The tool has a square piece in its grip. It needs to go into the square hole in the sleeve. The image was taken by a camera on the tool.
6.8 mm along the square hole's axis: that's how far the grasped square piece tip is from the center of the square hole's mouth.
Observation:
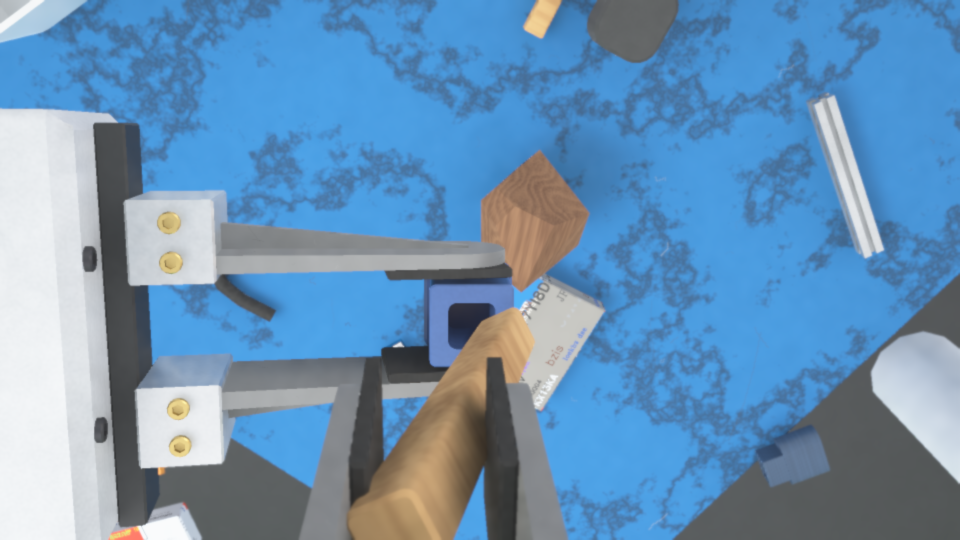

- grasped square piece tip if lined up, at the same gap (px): (473, 333)

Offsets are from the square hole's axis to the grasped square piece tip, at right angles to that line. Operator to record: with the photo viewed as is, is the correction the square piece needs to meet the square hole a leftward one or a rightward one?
Leftward

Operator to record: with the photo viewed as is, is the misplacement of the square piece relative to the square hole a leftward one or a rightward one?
Rightward

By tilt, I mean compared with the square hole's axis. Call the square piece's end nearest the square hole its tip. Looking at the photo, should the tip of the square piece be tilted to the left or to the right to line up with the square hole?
To the left.

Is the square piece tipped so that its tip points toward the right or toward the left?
Its tip points toward the right.
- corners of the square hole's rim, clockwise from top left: (448, 302), (495, 302), (495, 349), (447, 349)

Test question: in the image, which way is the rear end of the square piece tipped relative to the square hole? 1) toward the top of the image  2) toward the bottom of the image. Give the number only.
2
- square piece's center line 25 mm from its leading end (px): (487, 369)
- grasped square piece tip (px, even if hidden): (507, 333)

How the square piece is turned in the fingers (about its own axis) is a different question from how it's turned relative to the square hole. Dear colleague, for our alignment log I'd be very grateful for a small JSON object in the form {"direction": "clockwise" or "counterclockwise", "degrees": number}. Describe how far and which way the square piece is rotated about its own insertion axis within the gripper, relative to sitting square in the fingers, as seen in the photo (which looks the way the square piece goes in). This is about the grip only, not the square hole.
{"direction": "counterclockwise", "degrees": 27.7}

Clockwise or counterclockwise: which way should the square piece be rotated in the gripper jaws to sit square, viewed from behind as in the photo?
Clockwise

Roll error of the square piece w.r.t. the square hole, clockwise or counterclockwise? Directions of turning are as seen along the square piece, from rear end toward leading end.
counterclockwise

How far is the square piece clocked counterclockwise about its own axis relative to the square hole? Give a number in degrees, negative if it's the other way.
+27.5
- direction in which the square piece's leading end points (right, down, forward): [0.17, -0.19, 0.97]
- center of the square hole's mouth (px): (471, 326)
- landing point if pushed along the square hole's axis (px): (504, 326)
